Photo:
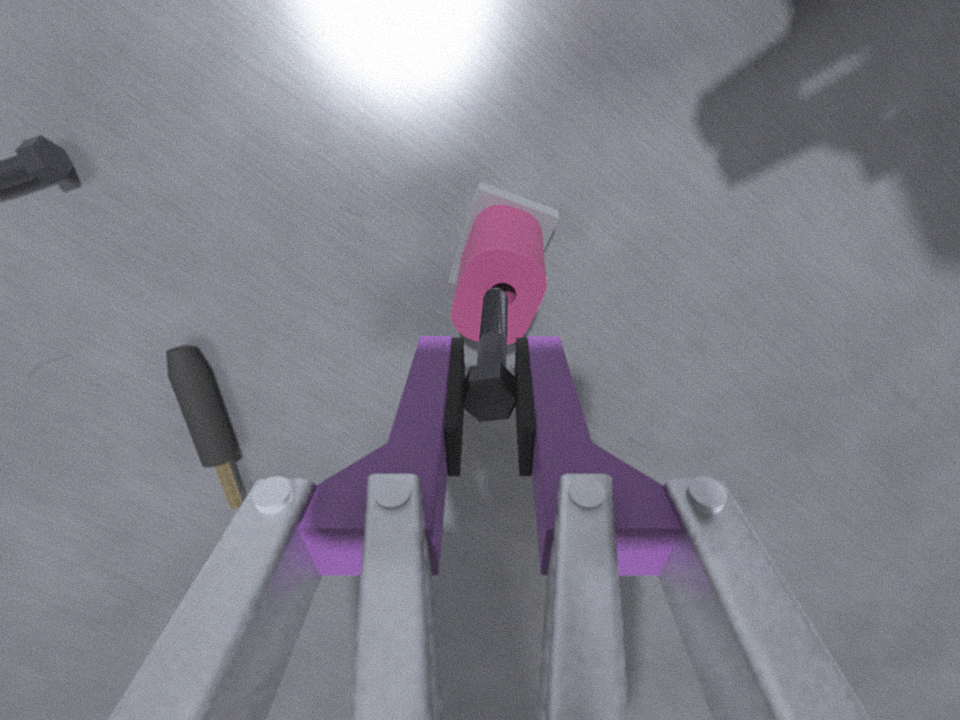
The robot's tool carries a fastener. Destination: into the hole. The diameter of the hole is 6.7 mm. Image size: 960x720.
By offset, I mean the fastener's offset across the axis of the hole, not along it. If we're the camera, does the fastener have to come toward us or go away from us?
toward us
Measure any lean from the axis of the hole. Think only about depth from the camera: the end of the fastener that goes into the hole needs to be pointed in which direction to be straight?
Toward the camera
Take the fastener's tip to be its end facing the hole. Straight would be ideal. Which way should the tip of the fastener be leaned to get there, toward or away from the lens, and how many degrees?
Toward the lens, 5°
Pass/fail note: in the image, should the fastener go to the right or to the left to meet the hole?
To the right
